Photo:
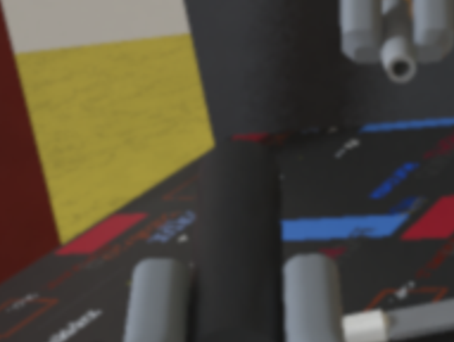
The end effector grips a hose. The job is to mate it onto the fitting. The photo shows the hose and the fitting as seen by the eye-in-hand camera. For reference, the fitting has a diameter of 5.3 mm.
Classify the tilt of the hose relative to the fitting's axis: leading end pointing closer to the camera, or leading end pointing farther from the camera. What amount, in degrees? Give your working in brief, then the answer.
If it were straight, the hose would be seen about 24° from end-on
It's seen about 25° from end-on
Its back end leans 25 - 24 = 1° farther from the camera, so its leading end points closer to the camera
So: closer, 1 degree

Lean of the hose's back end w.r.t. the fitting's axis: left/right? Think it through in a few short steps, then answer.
Leading end at (239, 174)
30 mm back along its center line: (237, 284)
If it were straight, that would be at (226, 281)
The difference has a component of 10.8 px right
At about 8.76 px/mm, that's 10.8 / 8.76 = 1.2 mm
Its back end leans asin(1.2 / 30) = 2° that way, so its leading end points left
So: right

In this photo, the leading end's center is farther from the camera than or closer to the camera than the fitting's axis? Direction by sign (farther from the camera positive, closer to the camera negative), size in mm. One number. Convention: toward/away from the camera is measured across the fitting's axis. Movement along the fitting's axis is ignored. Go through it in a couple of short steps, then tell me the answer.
Leading end at (239, 174), fitting at (401, 68)
Gap along the axis ≈ 25.0 mm
Pushed straight on, it lands at (248, 105)
Its miss has a component of 37.0 px farther from the camera
Scale that way ≈ 6.47 px/mm
Offset = 37.0 / 6.47 = 5.7 mm
So: 5.7
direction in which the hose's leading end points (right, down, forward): [-0.03, -0.46, 0.89]
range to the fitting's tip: 22.3 cm
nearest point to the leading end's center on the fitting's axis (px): (409, 134)
